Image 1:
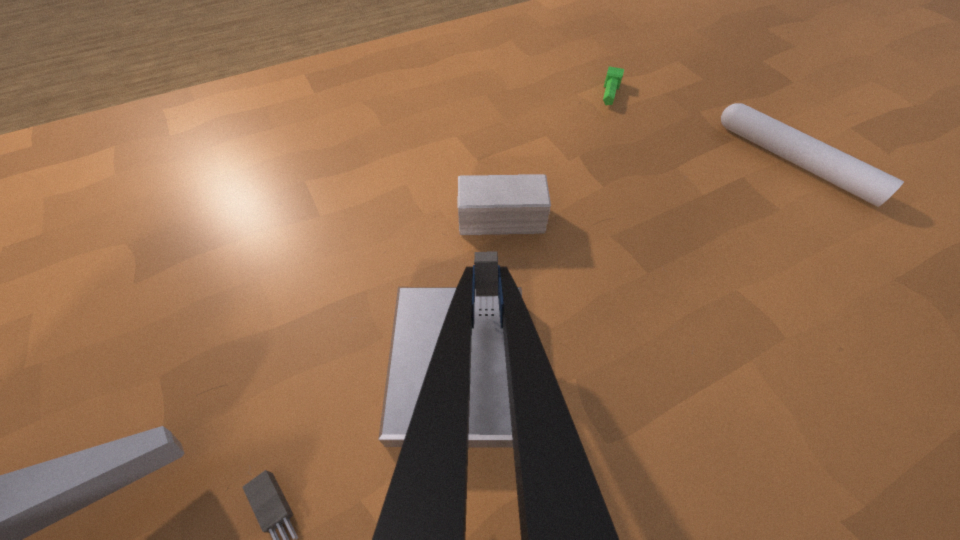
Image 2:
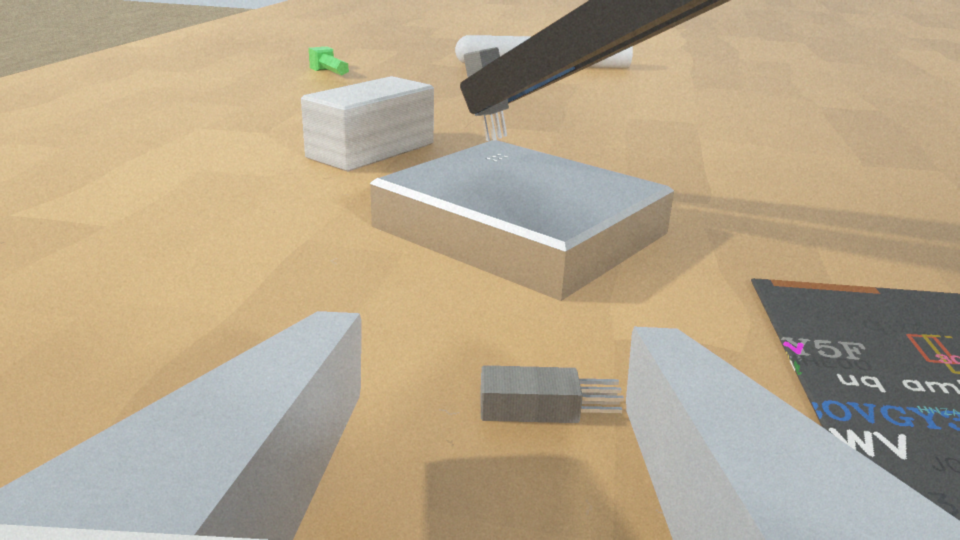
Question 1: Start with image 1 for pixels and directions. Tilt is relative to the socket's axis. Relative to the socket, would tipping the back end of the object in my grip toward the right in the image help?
Yes
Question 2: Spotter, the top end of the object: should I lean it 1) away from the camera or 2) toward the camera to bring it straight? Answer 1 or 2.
2
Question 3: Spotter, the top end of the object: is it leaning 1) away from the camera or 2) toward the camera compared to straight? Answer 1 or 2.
1
